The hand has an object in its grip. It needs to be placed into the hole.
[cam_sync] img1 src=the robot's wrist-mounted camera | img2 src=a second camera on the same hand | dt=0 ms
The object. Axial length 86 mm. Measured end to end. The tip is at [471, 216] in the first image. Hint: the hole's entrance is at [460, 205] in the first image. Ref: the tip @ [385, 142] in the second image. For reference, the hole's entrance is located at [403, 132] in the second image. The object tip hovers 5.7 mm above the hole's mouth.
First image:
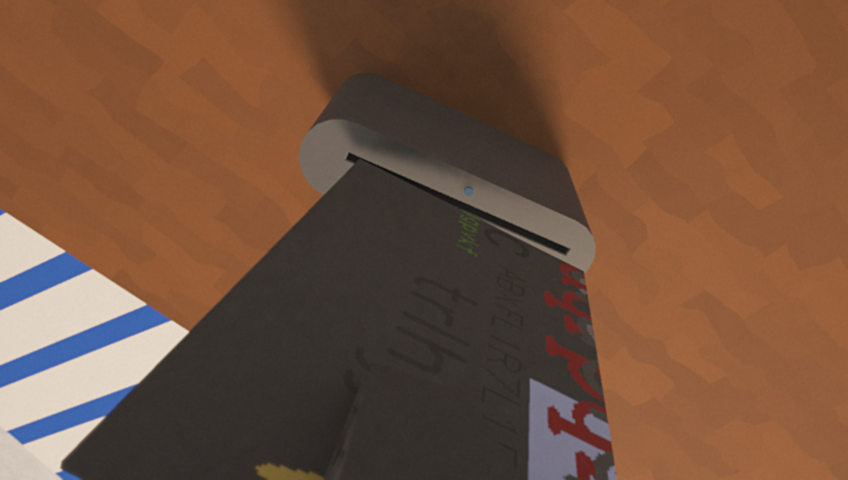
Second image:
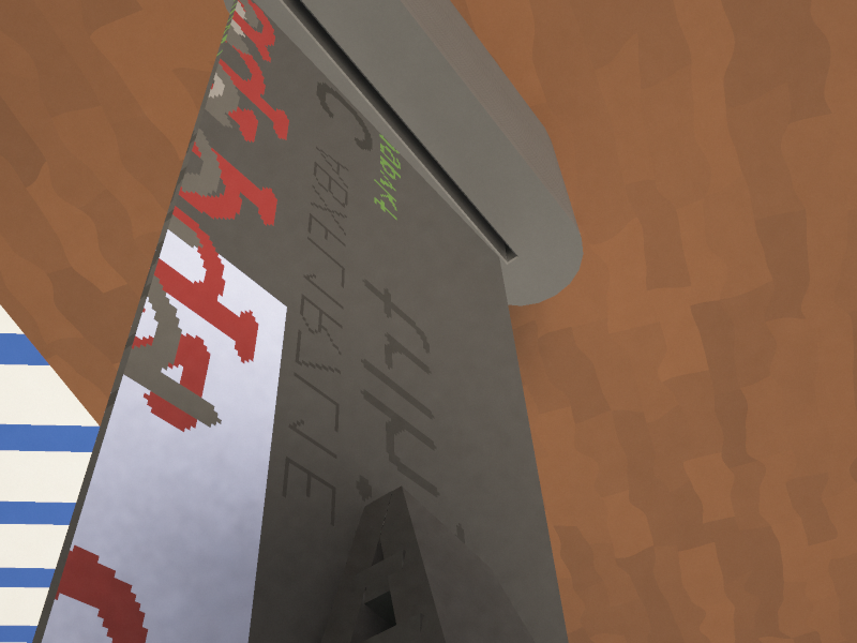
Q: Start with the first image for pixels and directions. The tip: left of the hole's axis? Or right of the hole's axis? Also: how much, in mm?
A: right, 2.4 mm

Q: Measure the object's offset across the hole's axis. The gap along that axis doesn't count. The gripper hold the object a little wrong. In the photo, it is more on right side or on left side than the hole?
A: Right side

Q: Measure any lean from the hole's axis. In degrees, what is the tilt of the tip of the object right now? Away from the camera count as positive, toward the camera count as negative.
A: +6.0°

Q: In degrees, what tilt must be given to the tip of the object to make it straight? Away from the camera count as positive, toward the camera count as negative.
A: -6.0°

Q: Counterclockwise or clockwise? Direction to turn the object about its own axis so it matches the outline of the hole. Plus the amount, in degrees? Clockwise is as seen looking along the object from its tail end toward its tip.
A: 0.0°

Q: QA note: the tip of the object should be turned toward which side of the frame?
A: Left
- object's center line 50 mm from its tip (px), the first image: [434, 352]
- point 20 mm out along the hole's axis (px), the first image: [459, 252]
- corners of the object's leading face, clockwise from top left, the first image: [365, 161], [578, 268], [576, 271], [364, 164]
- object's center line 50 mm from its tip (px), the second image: [391, 425]
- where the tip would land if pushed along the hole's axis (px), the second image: [387, 126]
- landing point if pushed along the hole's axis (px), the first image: [471, 204]
